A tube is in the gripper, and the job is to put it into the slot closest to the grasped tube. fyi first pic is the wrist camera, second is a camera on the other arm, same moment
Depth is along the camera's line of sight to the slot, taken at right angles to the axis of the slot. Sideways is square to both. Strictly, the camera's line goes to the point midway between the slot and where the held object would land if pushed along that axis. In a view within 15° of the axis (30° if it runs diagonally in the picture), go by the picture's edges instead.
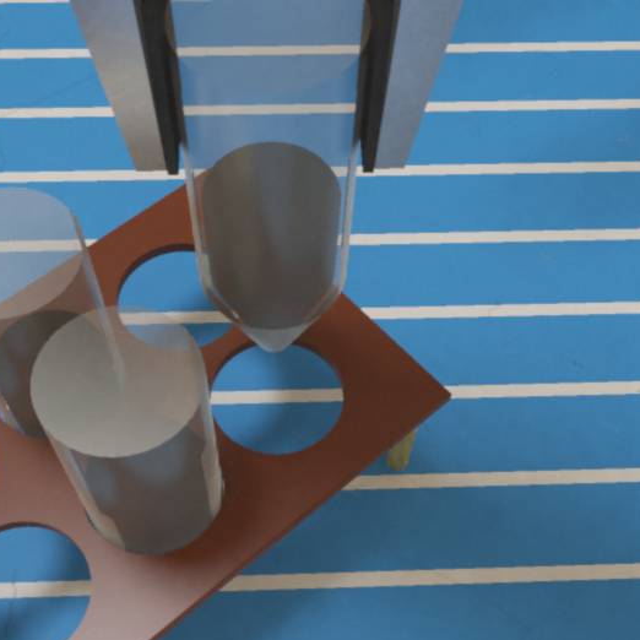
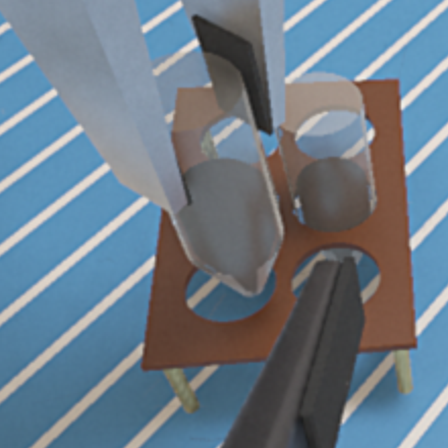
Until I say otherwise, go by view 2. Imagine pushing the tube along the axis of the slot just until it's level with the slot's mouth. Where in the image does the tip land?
(255,298)

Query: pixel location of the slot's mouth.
(230,284)

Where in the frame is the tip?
(251,287)

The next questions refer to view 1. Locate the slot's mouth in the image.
(276,393)

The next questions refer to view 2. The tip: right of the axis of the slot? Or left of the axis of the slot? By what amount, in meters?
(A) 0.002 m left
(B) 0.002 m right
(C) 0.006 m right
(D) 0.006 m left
C

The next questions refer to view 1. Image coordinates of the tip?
(273,338)

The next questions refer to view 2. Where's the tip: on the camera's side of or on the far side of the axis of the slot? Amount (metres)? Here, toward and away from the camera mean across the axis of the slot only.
0.008 m to the camera's side

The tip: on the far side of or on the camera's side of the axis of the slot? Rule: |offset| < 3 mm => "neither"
Camera's side

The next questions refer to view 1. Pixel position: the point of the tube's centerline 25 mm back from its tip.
(272,265)

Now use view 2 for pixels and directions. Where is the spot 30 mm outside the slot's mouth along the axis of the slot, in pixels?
(207,222)

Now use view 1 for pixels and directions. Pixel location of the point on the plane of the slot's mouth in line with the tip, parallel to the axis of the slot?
(274,352)

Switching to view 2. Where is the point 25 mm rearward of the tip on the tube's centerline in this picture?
(234,236)
